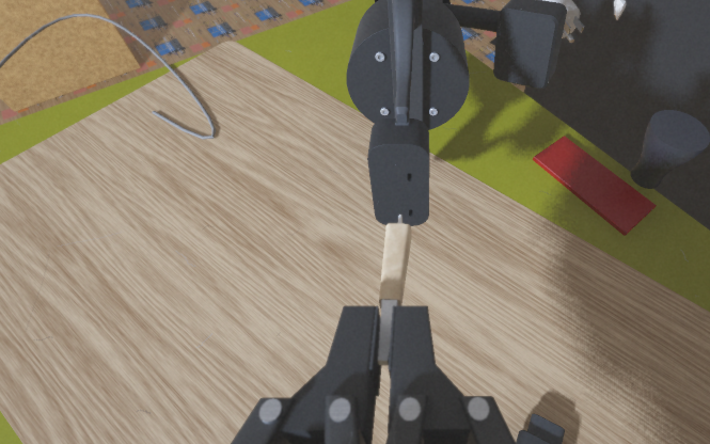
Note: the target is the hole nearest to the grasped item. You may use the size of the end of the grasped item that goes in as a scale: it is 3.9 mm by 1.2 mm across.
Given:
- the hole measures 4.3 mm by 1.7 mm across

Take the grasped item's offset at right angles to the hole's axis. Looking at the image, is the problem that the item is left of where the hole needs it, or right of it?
It's left of it.
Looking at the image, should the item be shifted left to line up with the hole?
No
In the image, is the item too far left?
Yes
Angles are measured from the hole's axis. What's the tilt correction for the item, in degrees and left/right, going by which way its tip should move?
3° left
